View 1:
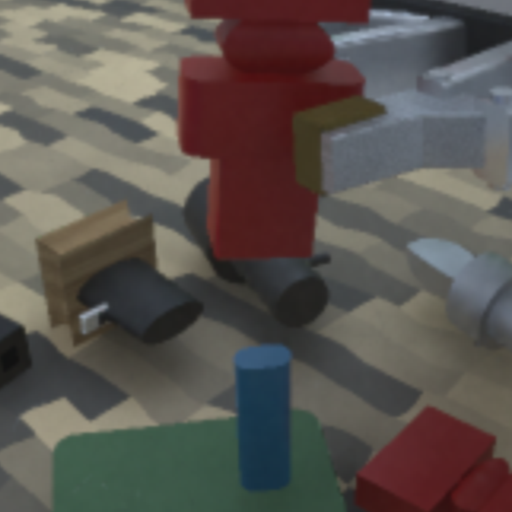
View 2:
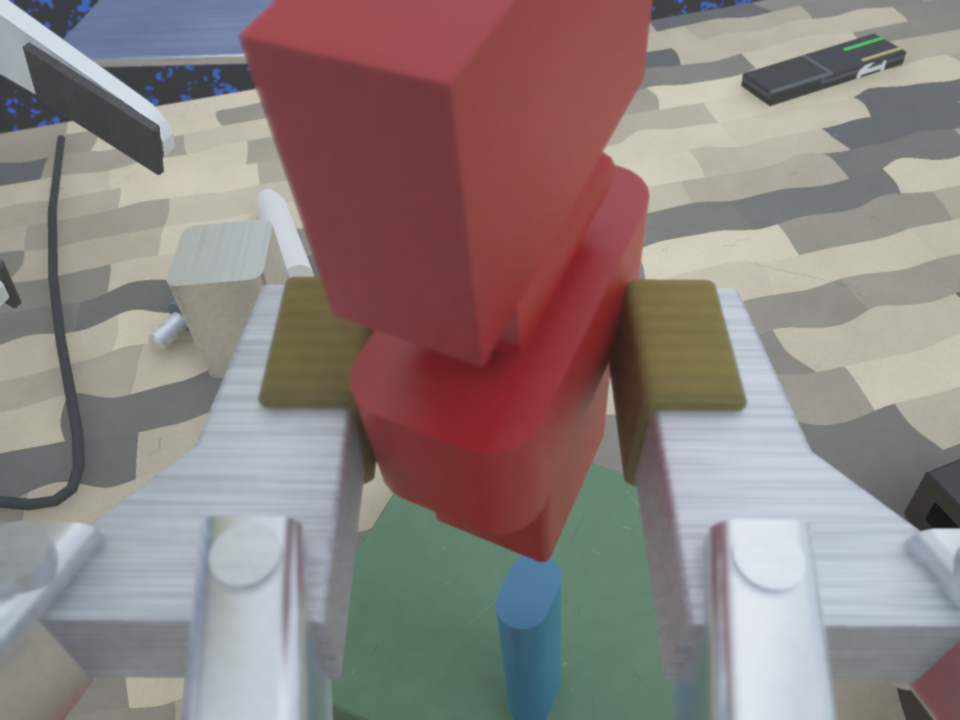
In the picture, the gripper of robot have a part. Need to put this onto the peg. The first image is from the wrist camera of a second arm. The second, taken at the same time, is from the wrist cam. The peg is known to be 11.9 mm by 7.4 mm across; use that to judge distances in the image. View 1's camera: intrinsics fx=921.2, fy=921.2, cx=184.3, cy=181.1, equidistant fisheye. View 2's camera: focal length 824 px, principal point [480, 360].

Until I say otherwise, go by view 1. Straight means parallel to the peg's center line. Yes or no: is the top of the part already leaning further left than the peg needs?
no

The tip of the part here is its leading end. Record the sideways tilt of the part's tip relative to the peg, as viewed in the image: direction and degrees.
Left, 6°

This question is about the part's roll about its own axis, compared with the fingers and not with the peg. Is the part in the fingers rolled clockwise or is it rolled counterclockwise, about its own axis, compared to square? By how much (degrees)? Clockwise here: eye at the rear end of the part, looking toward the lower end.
clockwise, 25°

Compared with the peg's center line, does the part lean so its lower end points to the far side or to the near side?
near side

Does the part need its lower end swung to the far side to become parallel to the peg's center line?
yes

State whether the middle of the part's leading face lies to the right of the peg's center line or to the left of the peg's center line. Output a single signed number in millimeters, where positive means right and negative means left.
0.0
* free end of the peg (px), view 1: [262, 356]
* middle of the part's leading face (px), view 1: [258, 241]
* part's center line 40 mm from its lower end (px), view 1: [274, 35]
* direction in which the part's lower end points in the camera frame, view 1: [-0.04, 0.92, 0.40]
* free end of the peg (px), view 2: [528, 589]
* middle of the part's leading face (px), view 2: [521, 473]
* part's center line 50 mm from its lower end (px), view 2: [500, 115]
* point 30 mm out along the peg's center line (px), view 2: [521, 462]
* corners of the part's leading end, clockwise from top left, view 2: [499, 392], [606, 430], [547, 566], [432, 519]
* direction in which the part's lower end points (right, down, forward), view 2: [0.07, 0.58, 0.81]
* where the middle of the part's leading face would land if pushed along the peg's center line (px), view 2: [528, 589]
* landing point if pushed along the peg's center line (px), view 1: [262, 356]

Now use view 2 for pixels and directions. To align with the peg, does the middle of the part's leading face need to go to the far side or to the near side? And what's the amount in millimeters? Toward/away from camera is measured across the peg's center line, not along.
0.0 mm
